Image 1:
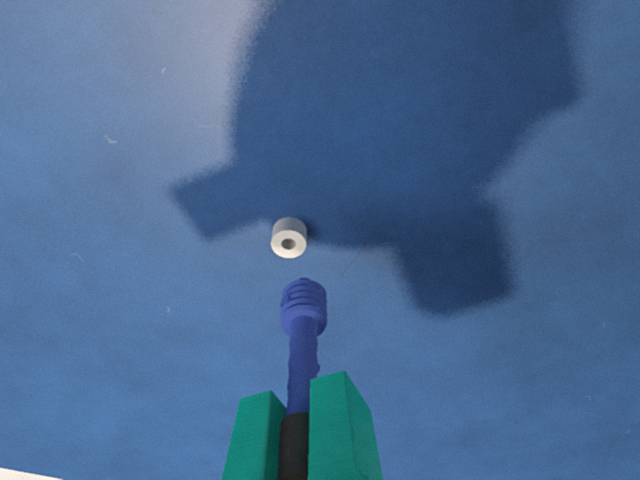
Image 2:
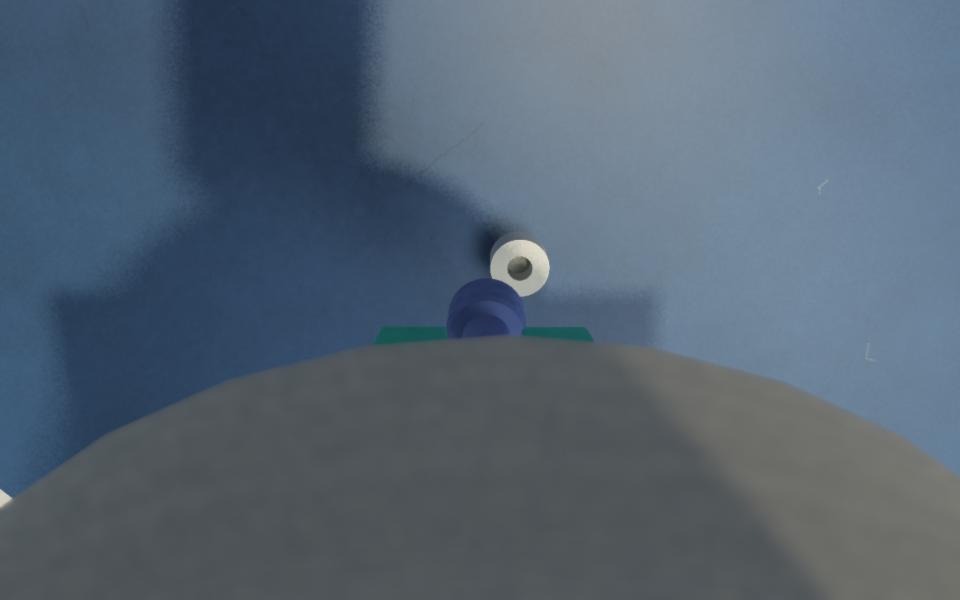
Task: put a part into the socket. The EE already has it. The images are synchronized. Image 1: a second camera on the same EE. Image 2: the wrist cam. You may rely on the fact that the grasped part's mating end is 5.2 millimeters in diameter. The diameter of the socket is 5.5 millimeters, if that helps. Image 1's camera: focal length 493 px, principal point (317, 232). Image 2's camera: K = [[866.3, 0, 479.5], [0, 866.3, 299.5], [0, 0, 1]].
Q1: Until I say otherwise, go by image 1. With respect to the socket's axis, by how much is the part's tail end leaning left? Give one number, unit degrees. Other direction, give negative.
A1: -1
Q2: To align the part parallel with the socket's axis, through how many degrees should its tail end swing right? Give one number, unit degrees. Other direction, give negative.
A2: -1
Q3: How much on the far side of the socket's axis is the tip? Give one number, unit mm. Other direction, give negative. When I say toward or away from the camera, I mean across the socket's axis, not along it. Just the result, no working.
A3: -4
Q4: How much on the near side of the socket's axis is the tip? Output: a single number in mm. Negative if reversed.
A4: 4
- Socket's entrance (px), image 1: (288, 244)
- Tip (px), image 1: (304, 283)
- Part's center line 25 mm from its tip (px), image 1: (303, 342)
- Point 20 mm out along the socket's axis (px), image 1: (285, 280)
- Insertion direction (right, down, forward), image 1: [0.01, -0.60, 0.80]
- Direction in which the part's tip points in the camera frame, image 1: [-0.01, -0.60, 0.80]
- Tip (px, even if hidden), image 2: (486, 305)
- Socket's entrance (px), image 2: (519, 268)
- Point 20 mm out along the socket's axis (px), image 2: (524, 295)
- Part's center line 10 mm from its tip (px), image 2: (486, 321)
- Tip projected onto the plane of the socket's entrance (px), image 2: (485, 270)
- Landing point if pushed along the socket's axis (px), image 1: (306, 236)
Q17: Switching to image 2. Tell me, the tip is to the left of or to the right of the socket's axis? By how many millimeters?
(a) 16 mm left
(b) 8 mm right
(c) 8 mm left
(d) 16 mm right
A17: c
